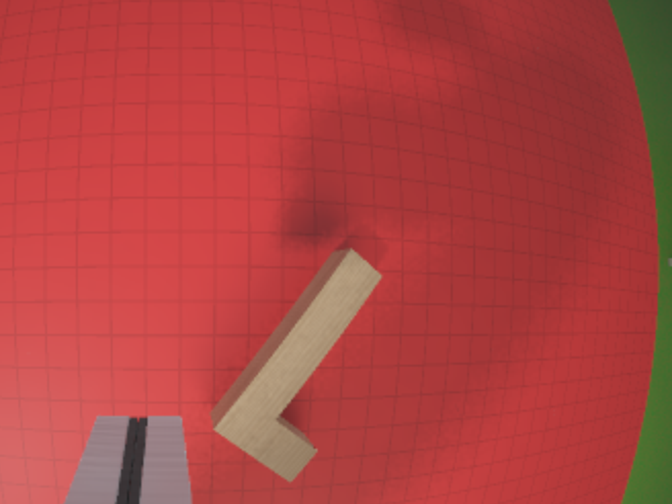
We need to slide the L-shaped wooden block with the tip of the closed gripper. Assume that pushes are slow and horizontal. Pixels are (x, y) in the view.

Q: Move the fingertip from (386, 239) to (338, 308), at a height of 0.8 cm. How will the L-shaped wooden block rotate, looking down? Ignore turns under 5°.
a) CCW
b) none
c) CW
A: b
